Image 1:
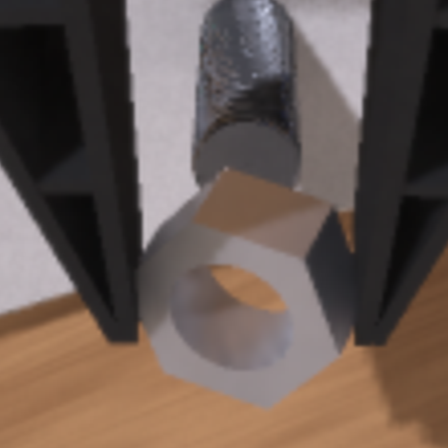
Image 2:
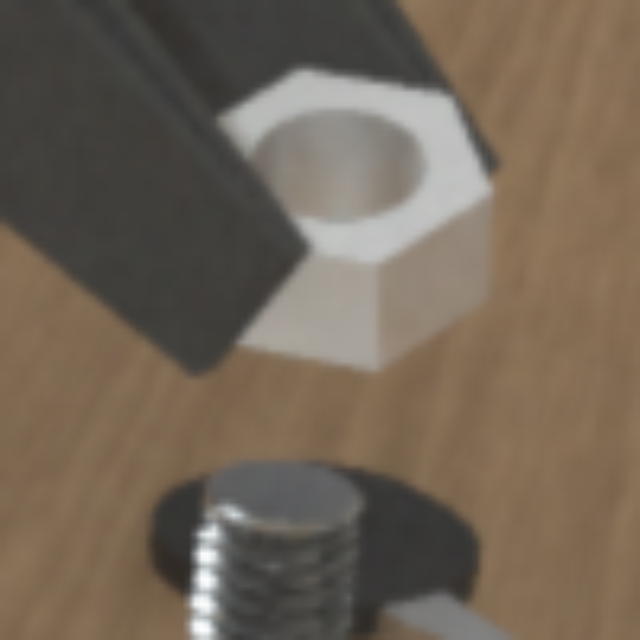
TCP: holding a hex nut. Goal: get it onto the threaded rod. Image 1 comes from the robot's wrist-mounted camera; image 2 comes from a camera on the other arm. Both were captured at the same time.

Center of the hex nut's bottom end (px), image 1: [263, 259]
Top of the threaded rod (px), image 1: [246, 168]
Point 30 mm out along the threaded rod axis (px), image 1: [245, 342]
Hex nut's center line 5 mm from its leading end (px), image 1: [244, 293]
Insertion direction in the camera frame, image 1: [0.02, -0.61, 0.80]
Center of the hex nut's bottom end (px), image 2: [338, 274]
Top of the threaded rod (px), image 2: [283, 490]
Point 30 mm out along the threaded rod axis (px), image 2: [327, 25]
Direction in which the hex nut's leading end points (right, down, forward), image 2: [0.02, 0.78, 0.63]
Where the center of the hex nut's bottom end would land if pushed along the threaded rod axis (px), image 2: [317, 490]
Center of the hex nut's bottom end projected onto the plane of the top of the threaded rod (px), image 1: [263, 183]

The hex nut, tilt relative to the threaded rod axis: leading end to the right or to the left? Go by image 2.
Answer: Right

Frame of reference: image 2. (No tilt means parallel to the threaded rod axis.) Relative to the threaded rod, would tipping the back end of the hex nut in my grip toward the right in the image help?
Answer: Yes

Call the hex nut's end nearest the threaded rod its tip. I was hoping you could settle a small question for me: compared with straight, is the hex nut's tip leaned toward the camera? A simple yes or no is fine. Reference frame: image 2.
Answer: No

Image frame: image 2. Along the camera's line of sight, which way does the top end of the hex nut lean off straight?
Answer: Toward the camera
